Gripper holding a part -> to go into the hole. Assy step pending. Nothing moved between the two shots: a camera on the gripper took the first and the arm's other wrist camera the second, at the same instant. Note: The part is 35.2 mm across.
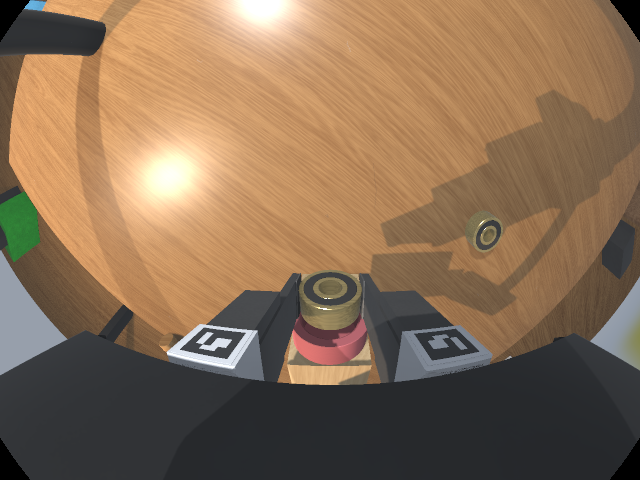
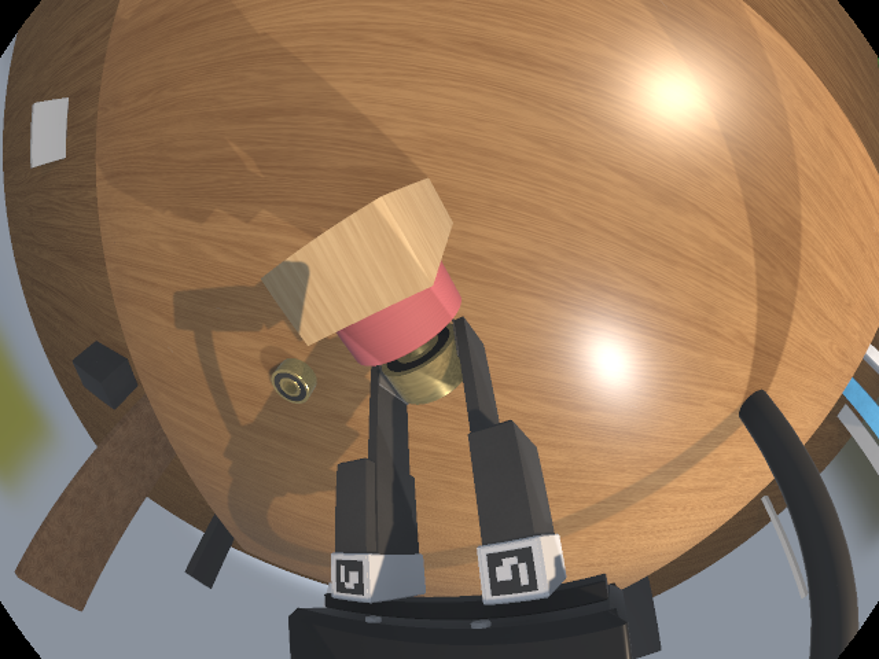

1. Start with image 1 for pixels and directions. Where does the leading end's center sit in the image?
[330, 308]
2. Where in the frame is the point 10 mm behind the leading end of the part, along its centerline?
[330, 295]
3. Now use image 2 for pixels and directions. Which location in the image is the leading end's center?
[417, 347]
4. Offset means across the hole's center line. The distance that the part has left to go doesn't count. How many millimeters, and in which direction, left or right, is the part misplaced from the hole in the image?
1.2 mm, left
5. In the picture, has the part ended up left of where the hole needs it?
Yes
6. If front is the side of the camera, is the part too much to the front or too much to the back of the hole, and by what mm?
Too much to the front, 2.3 mm.
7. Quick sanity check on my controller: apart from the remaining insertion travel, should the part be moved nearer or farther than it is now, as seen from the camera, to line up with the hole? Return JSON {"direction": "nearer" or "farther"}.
{"direction": "farther"}
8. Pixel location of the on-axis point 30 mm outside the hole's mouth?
[441, 378]
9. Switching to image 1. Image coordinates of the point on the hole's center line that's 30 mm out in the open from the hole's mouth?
[330, 278]
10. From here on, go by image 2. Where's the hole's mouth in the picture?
[406, 325]
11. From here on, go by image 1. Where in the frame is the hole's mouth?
[329, 316]
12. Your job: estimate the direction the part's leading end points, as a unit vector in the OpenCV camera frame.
[0.02, 0.89, 0.46]
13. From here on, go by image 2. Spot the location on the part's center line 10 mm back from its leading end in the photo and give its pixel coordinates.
[428, 365]
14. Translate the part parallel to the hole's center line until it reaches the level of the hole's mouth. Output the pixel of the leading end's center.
[405, 329]
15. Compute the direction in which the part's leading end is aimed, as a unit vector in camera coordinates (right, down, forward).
[-0.47, -0.79, -0.40]
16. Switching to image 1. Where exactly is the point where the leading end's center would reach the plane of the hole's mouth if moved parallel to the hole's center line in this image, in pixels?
[330, 319]
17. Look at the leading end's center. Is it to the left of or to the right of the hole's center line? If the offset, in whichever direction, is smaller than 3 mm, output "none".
none
